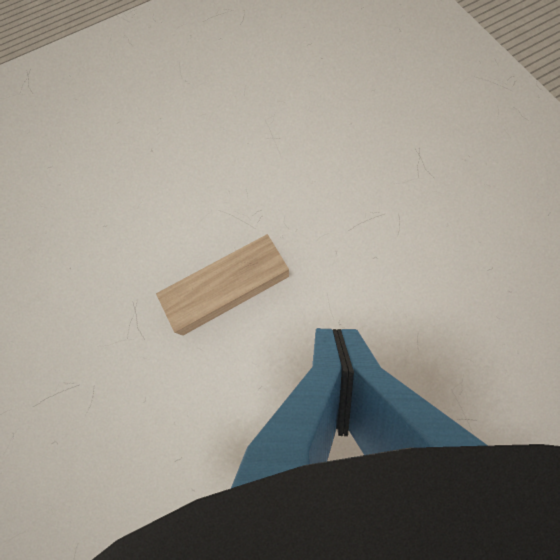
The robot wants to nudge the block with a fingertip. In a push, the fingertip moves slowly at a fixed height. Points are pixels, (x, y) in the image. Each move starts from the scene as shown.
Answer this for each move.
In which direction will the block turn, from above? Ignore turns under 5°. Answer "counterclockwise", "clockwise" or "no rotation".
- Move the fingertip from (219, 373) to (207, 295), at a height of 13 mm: clockwise
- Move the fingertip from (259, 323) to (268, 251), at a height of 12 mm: counterclockwise
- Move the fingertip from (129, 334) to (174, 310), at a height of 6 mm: no rotation
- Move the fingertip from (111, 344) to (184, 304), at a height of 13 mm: no rotation
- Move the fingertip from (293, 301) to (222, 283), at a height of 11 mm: counterclockwise
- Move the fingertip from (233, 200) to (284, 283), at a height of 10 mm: clockwise
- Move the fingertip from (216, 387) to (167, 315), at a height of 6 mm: clockwise
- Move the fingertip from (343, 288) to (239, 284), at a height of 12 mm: counterclockwise
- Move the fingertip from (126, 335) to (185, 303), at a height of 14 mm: no rotation
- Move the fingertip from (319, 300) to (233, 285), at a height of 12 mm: counterclockwise
